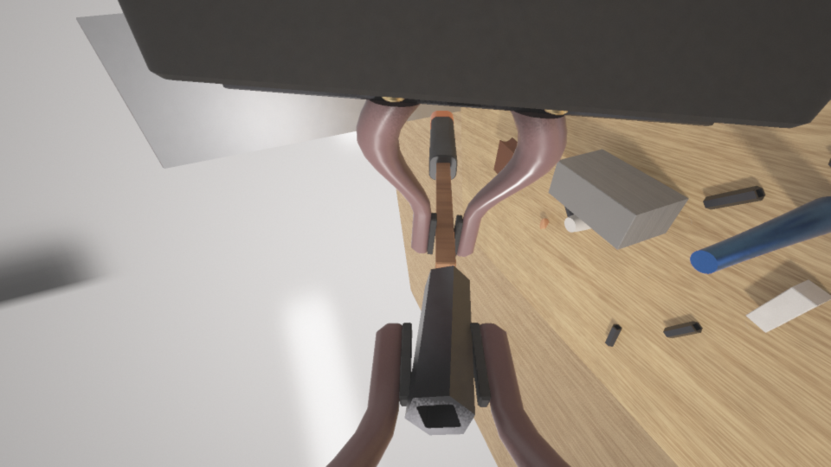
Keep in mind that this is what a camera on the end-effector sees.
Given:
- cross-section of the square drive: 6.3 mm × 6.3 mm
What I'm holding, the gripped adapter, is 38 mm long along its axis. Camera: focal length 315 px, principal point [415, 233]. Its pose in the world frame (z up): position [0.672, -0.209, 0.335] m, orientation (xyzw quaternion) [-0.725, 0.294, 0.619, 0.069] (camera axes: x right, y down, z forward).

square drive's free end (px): [445, 270]
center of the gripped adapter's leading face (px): [447, 282]
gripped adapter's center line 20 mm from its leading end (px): [443, 337]
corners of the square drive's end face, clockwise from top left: [436, 264], [454, 264], [453, 276], [436, 276]
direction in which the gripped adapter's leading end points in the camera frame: [0.12, -0.49, 0.86]
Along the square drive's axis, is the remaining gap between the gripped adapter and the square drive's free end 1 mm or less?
no
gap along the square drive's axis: 9.0 mm
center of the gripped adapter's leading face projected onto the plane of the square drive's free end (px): [446, 260]
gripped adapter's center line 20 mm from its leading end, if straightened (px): [448, 347]
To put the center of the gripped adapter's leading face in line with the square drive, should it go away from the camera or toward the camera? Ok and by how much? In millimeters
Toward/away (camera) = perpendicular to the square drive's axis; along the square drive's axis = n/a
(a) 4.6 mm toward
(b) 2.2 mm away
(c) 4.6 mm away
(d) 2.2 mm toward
c
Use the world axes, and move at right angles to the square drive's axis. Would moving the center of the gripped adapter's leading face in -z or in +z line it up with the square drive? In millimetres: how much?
0.3 mm +z
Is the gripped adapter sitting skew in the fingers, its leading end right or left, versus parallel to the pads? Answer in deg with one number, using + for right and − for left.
6
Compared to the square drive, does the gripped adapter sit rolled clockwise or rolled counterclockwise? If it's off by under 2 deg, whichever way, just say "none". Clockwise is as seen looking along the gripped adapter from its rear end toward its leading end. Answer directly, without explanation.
counterclockwise
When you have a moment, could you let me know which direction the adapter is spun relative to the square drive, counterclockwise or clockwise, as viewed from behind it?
Counterclockwise
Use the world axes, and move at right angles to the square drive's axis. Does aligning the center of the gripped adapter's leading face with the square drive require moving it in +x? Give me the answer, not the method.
no
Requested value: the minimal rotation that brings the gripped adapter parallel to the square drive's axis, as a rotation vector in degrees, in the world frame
[5, -3, -10]
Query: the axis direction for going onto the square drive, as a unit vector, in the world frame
[-0.32, 0.86, -0.39]
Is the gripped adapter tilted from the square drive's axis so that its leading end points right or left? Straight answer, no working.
right
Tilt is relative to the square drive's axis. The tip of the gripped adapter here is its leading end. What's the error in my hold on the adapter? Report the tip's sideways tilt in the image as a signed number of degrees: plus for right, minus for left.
3°
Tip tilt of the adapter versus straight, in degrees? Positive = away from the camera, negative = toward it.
+11°
